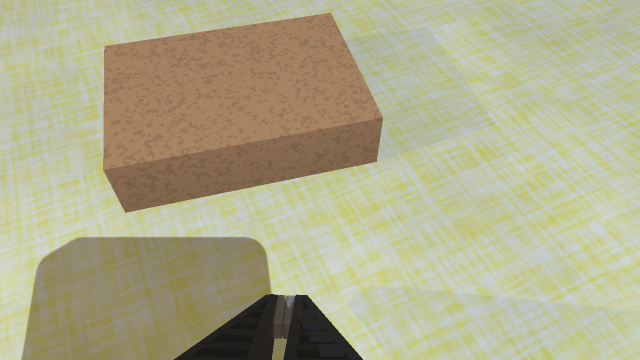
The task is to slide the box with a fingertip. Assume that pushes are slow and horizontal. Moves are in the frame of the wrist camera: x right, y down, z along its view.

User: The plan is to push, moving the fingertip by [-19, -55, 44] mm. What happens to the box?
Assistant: It slides along with almost no turn.

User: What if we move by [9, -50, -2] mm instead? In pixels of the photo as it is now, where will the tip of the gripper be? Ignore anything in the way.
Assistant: [317, 130]

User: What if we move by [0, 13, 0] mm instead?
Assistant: [286, 347]

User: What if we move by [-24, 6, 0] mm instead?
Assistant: [203, 322]
